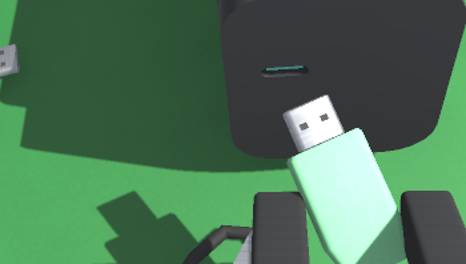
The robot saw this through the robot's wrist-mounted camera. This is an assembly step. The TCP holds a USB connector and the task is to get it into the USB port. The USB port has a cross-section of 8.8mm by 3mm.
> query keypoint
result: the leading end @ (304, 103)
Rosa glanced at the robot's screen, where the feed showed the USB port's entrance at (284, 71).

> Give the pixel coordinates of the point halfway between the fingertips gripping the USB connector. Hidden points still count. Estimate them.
(352, 212)
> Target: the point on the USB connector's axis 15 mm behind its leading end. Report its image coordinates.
(343, 190)
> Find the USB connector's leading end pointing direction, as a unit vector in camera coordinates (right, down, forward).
[-0.40, -0.89, 0.22]
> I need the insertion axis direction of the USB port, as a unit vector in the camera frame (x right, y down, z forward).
[-0.06, -0.75, 0.66]
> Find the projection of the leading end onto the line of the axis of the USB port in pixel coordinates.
(290, 125)
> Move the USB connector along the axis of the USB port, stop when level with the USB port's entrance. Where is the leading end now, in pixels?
(298, 49)
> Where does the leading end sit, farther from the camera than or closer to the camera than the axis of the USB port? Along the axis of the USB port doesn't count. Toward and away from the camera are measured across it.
Closer
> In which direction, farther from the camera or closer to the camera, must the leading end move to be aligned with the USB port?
Farther
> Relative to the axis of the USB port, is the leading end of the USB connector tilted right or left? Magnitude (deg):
18° left
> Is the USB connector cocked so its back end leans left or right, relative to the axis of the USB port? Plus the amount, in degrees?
18° right
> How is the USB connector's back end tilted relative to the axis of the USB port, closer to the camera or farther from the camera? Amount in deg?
28° farther
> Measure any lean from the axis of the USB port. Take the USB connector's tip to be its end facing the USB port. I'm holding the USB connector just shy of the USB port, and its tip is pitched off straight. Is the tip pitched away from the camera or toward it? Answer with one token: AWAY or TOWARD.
TOWARD
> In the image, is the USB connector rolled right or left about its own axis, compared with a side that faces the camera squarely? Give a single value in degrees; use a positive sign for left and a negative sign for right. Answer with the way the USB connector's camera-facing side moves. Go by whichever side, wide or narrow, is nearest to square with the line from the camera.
-8
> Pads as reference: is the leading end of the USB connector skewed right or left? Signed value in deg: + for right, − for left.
-23
